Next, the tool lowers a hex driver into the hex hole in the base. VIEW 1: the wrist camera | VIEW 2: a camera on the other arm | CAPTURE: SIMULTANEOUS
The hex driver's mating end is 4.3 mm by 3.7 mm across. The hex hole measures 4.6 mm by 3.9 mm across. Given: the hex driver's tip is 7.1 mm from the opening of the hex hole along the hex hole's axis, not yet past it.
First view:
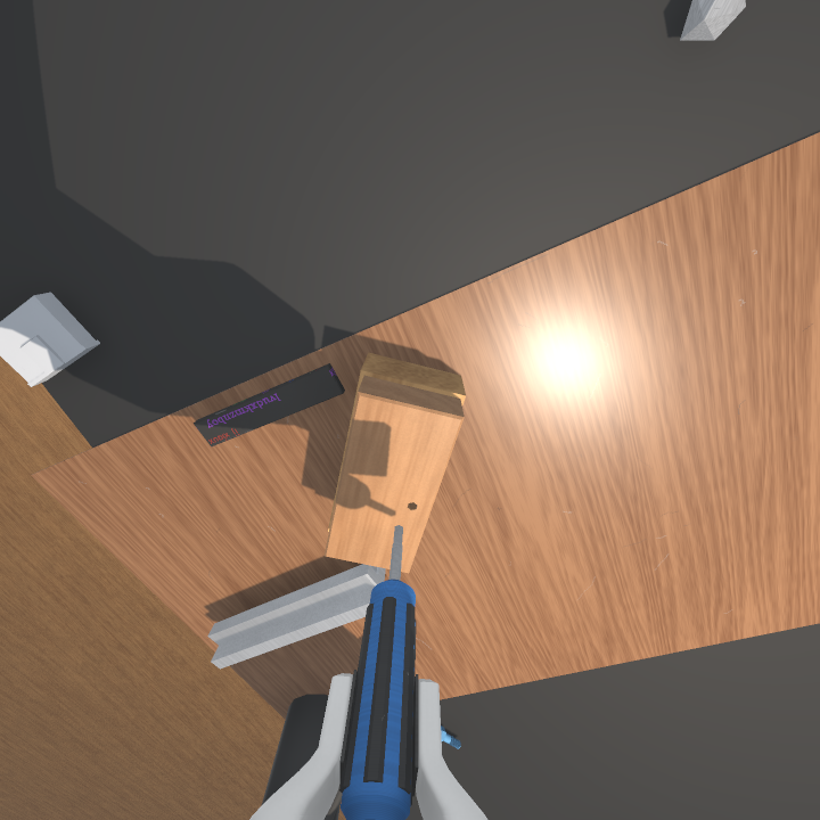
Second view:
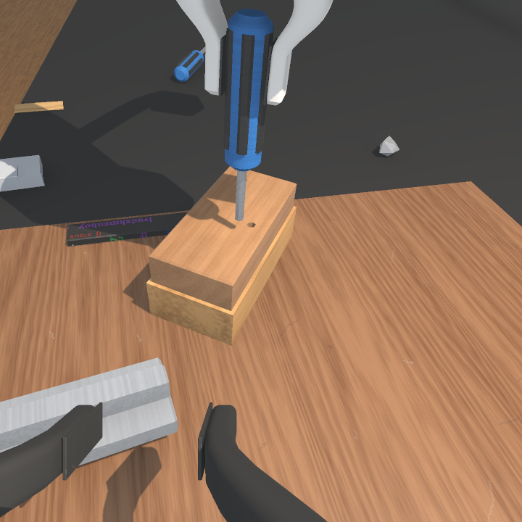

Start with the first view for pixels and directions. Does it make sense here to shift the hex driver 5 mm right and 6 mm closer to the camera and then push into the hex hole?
No. Twist the hex driver 10° clockwise, as seen from its back end. Then make that move, and push it straight in.
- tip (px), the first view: (398, 528)
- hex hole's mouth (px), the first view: (412, 506)
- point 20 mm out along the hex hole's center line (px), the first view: (410, 540)
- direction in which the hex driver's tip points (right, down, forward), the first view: [0.04, -0.44, 0.90]
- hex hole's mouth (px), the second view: (251, 224)
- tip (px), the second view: (239, 218)
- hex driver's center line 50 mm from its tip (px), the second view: (244, 123)
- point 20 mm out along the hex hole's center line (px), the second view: (253, 191)
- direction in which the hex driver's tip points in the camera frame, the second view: [-0.08, 0.74, 0.67]
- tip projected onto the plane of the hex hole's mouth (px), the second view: (238, 230)
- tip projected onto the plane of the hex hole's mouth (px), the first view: (399, 516)

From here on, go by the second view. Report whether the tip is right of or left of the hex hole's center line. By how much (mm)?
left, 6 mm

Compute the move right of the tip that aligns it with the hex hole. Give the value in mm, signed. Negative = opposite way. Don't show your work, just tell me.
6

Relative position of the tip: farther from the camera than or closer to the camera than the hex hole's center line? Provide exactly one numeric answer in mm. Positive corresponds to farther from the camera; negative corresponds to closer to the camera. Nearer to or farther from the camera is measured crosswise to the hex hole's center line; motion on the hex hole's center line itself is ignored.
-5
